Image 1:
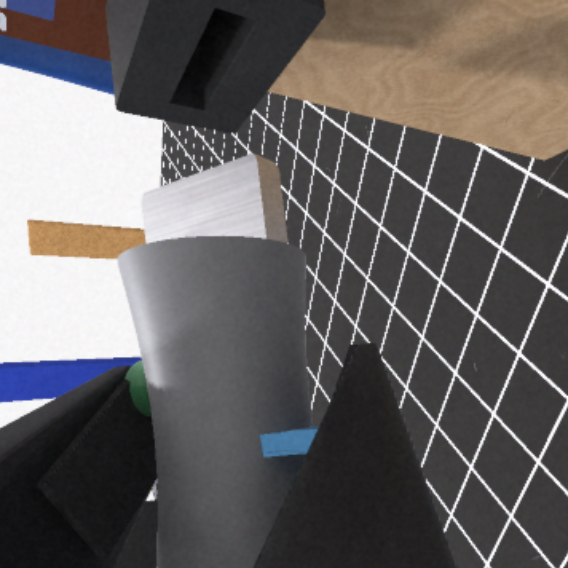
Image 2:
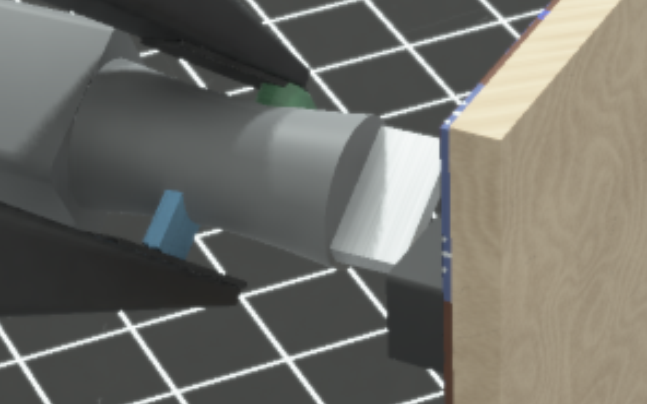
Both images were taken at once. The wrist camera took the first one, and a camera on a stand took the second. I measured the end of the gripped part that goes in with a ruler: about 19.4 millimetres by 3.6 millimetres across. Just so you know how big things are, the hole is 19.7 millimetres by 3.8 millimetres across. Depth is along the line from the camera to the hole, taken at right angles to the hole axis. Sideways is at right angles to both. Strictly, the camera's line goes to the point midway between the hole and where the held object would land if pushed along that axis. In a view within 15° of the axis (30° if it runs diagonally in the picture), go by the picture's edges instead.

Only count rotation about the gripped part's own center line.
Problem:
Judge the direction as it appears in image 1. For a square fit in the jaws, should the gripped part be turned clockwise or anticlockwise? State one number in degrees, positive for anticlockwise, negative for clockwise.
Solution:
-19
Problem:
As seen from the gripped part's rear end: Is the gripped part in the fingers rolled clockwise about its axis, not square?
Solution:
no
